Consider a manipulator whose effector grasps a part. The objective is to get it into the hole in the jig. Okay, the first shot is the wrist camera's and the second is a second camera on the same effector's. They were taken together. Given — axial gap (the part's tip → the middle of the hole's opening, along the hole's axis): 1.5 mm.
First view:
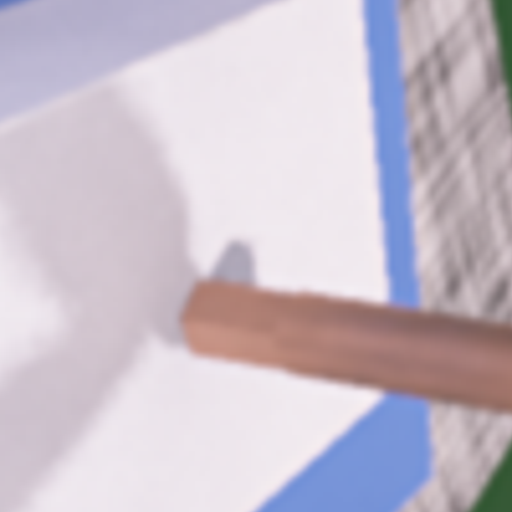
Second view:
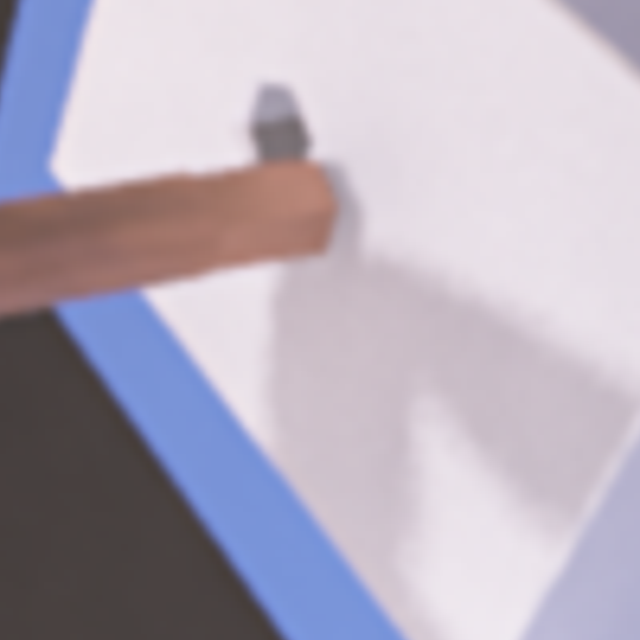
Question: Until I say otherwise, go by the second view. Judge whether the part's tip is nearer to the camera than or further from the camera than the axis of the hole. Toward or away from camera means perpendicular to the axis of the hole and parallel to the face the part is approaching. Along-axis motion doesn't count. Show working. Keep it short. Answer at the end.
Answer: The second view: leading end at x=311, y=204, hole at x=270, y=133
The first view: leading end at x=202, y=316, hole at x=240, y=281
Let g be the gap along the axis, d the offset away from the second view's camera, and s the offset downward in the second view
s ≈ 5.8 mm
In the second view it looks -2.0 mm out along the axis: 0.83 g + 0.56 d - 0.01 s = -2.0
In the first view it looks 3.8 mm across the axis (down is positive): -0.97 d - 0.26 s = 3.8
Solving: g = 1.4 mm, d = -5.5 mm
So: nearer
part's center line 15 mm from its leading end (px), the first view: x=348, y=341
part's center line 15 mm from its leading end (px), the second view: x=128, y=235
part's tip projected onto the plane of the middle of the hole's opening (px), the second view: x=328, y=201
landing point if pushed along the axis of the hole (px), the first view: x=188, y=313
